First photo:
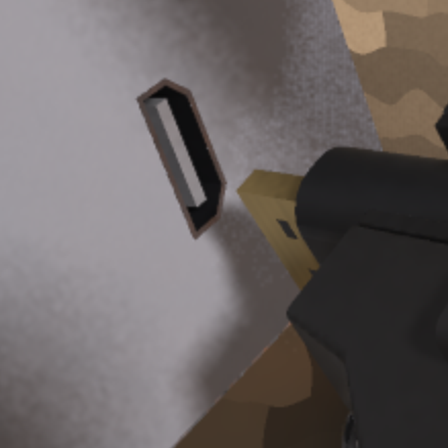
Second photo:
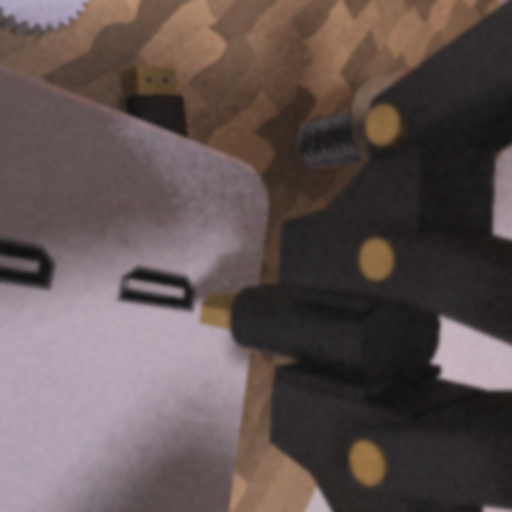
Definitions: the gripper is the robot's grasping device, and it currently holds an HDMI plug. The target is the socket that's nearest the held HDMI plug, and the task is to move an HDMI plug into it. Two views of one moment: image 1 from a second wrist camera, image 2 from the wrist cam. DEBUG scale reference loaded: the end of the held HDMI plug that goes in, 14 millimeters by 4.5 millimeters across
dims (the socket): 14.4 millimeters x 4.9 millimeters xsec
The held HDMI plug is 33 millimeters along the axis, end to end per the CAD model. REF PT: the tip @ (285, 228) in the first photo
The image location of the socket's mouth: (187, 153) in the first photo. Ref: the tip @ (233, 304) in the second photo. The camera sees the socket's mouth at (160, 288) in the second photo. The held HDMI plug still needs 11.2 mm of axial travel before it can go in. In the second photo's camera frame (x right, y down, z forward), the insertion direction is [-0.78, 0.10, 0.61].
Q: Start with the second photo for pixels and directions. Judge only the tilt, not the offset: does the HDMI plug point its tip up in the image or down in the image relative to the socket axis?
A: Up

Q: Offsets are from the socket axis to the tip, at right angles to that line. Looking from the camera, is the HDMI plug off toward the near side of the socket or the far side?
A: Far side

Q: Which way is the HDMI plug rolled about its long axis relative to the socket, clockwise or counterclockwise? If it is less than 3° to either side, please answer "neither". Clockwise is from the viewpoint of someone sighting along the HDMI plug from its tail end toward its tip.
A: Counterclockwise
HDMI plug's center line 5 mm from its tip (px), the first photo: (324, 236)
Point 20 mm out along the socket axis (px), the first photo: (349, 164)
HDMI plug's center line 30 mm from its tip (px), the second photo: (385, 334)
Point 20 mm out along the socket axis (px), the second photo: (245, 291)
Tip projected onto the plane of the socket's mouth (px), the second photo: (188, 302)
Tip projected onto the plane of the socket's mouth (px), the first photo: (199, 219)
